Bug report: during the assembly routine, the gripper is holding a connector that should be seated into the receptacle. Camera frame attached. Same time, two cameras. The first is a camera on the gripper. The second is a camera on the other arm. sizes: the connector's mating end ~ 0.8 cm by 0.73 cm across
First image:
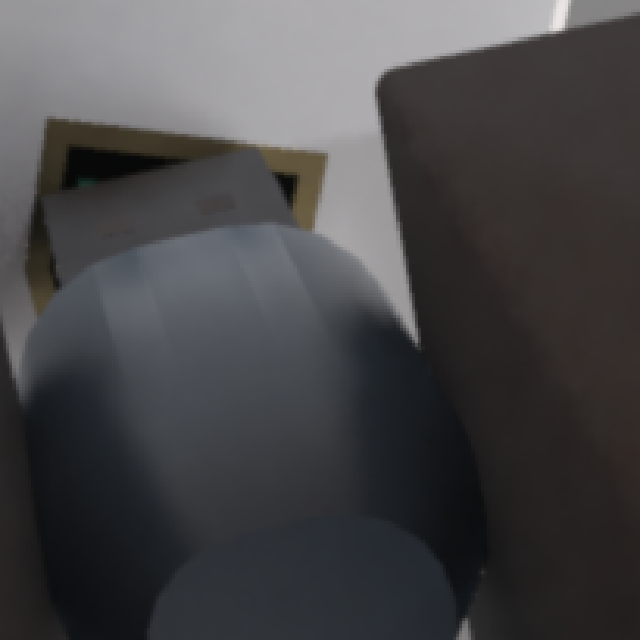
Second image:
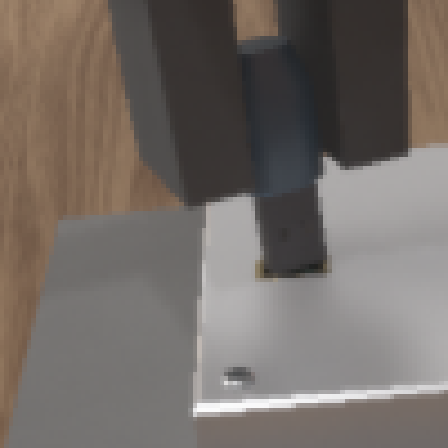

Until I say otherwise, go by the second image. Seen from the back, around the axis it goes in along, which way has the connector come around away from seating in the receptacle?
Counterclockwise
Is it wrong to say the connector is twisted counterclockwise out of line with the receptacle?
No
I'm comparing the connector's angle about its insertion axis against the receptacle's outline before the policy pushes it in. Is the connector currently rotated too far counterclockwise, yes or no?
Yes.
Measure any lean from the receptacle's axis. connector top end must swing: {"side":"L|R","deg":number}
{"side":"R","deg":3}
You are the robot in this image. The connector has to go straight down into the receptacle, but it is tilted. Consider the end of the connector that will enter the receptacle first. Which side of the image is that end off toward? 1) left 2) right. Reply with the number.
2
